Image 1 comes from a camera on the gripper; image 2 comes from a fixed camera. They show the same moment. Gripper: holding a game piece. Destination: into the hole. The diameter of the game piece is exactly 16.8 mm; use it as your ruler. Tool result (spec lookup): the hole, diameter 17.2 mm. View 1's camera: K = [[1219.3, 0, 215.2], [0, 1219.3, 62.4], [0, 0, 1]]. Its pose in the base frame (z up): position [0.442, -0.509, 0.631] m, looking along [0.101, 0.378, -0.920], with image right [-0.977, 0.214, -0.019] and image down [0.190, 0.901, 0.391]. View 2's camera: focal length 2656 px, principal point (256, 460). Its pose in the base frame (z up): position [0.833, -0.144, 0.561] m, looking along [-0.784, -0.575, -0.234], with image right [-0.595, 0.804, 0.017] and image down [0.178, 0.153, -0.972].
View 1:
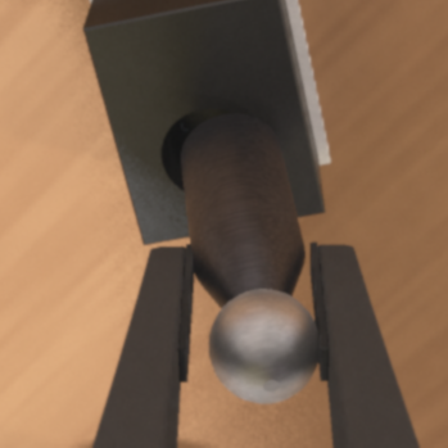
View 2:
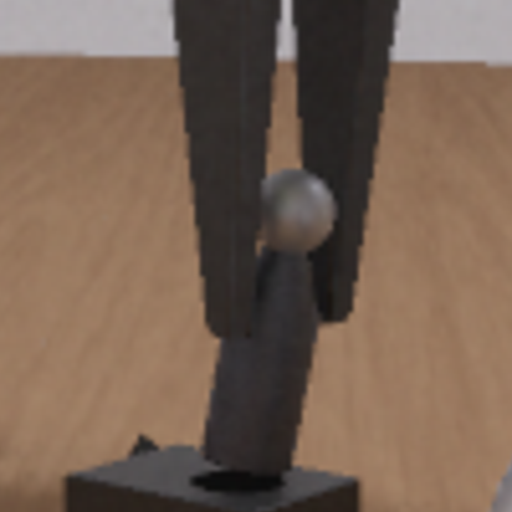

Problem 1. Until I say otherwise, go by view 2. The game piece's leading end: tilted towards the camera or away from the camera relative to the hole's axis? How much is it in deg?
Away, 1 degree
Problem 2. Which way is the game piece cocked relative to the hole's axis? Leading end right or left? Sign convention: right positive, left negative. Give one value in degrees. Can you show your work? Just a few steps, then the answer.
Leading end at (245, 462)
50 mm back along its center line: (296, 187)
If it were straight, that would be at (250, 182)
The difference has a component of 46.2 px right
At about 5.76 px/mm, that's 46.2 / 5.76 = 8.0 mm
Its rear end leans asin(8.0 / 50) = 9° that way, so its leading end points left
Answer: -9
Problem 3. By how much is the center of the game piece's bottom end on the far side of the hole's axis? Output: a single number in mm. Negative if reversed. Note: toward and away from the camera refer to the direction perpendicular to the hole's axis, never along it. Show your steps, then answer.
View 2: leading end at (245, 462), hole at (237, 481)
View 1: leading end at (230, 154), hole at (211, 154)
Let g be the gap along the axis, d the offset away from view 2's camera, and s the offset to the right in view 2
s ≈ 1.5 mm
In view 2 it looks 3.5 mm out along the axis: 0.97 g + 0.24 d = 3.5
In view 1 it looks -0.2 mm out along the axis: 0.46 g - 0.69 d + 0.55 s = -0.2
Solving: g = 2.8 mm, d = 3.3 mm
Answer: 3.3
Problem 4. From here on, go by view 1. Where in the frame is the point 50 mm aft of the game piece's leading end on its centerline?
(268, 368)
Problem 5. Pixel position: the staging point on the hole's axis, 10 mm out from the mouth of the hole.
(210, 183)
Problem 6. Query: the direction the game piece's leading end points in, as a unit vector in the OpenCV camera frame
[-0.09, -0.50, 0.86]
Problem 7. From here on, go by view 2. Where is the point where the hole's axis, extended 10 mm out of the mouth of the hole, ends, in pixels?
(238, 426)
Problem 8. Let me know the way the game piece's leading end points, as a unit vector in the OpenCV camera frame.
[-0.18, 0.95, 0.25]
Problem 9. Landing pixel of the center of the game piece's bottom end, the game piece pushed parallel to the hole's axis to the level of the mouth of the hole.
(245, 477)
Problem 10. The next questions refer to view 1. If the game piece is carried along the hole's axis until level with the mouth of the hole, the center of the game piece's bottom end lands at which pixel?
(230, 146)
